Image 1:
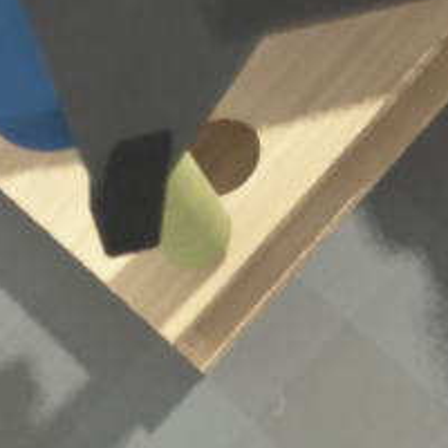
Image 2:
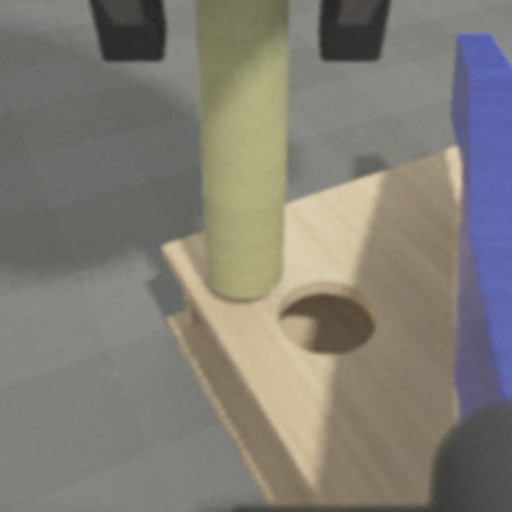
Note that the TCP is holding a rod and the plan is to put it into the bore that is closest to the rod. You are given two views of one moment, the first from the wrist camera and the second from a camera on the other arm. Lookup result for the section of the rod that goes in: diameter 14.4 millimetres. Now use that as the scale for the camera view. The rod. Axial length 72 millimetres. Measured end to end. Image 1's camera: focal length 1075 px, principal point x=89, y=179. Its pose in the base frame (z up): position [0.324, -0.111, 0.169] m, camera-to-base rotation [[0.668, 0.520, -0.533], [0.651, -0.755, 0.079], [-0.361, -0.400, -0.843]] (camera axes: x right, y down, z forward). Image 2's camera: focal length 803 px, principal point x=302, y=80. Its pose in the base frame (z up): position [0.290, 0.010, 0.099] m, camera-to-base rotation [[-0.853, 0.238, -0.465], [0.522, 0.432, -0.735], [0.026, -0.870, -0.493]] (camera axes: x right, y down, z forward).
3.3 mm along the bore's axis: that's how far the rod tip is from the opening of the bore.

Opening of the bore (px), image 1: x=213, y=154
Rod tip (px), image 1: x=193, y=231
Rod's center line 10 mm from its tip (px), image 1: x=177, y=210
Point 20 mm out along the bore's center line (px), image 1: x=183, y=105
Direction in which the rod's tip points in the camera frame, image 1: [0.36, 0.40, 0.84]
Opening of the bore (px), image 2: x=327, y=315
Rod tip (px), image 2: x=245, y=270
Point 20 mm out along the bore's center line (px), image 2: x=332, y=229
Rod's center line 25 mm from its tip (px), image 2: x=244, y=160
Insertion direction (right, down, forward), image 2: [-0.03, 0.87, 0.49]
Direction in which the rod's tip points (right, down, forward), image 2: [-0.03, 0.87, 0.49]
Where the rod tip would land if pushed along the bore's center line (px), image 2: x=245, y=283
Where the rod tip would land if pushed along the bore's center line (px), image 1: x=198, y=237
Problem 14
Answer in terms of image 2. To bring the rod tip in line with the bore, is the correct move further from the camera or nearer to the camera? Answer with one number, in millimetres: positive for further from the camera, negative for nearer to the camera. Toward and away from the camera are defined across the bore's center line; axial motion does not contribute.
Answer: -7.7
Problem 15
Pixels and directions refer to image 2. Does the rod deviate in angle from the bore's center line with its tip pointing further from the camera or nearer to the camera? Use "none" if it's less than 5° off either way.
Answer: none
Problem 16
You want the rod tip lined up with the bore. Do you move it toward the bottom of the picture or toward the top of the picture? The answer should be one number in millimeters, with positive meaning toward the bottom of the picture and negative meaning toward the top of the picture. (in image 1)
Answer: -16.6
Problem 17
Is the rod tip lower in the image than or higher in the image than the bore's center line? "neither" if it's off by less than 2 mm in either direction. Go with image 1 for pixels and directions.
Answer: Lower
